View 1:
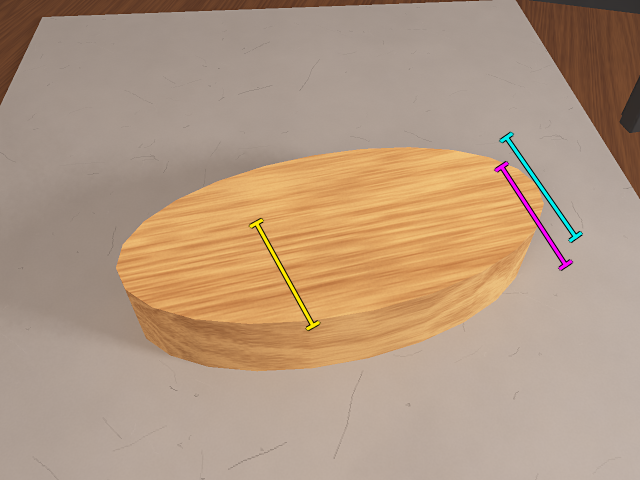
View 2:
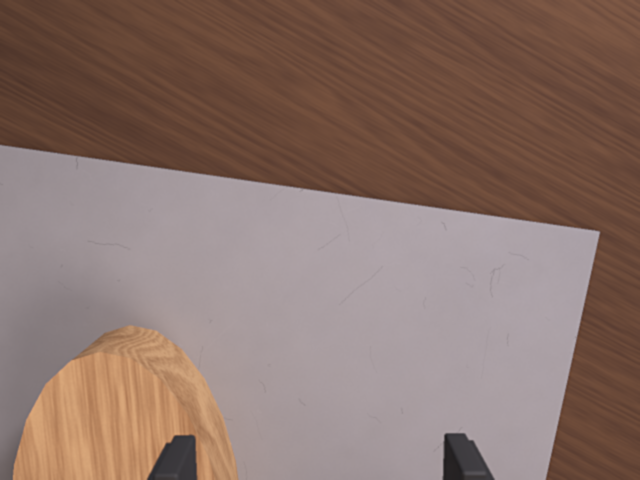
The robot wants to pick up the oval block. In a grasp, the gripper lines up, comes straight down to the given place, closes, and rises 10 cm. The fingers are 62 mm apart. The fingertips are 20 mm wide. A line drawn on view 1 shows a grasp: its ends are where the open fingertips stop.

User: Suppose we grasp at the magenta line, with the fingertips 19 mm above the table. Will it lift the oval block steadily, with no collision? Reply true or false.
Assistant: false
